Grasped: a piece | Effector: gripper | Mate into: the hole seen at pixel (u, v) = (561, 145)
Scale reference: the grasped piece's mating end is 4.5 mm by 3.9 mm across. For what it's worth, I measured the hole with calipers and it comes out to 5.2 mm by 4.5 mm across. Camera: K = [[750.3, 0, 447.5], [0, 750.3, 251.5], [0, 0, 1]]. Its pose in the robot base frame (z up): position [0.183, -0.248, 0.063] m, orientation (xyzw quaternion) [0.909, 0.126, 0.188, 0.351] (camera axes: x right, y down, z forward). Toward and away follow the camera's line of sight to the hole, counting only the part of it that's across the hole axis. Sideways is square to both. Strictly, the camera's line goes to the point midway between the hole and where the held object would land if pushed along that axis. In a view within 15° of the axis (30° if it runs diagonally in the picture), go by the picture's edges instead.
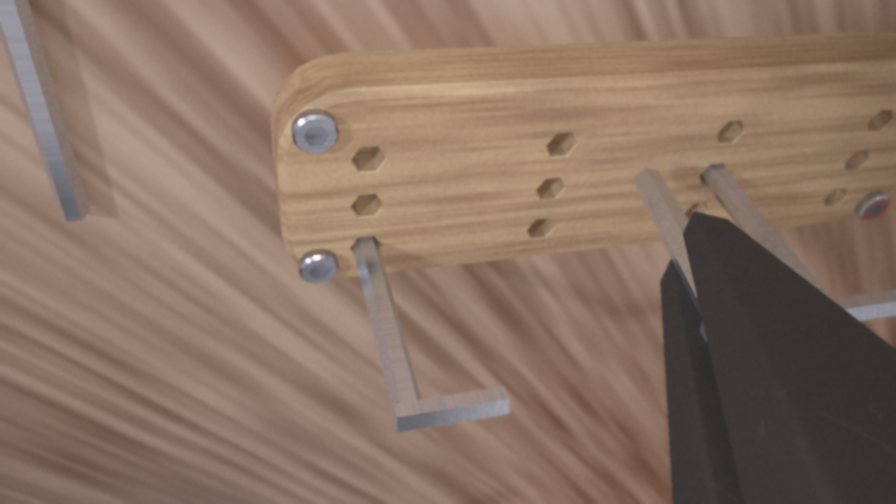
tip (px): (647, 179)
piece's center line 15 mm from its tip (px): (671, 223)
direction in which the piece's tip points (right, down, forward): [0.00, -0.50, 0.87]
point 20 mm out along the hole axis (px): (611, 226)
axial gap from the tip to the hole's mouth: 10.4 mm
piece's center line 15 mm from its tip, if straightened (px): (692, 244)
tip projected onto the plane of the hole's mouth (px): (619, 140)
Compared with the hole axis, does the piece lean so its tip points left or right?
right
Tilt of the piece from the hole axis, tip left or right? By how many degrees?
4° right
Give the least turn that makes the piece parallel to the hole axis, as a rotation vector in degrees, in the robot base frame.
[9, 19, 0]
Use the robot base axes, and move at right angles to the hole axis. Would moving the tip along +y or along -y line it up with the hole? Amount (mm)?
3.0 mm -y
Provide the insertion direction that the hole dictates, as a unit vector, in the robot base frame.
[0.00, 0.00, -1.00]
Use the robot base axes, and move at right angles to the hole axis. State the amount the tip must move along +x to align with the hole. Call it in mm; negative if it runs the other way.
-10.0
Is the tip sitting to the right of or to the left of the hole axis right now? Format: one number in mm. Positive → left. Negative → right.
-8.2
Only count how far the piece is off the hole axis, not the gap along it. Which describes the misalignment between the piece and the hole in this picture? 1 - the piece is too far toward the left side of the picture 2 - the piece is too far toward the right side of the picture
2
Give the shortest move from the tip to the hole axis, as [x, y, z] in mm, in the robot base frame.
[-10.0, -3.0, 0.0]
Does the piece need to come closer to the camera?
Yes.
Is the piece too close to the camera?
No.
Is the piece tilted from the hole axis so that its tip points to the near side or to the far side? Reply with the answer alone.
far side
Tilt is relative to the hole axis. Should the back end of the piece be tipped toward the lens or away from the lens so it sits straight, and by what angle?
Away from the lens, 21°
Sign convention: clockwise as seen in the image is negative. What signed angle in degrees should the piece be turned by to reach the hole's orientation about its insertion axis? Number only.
10
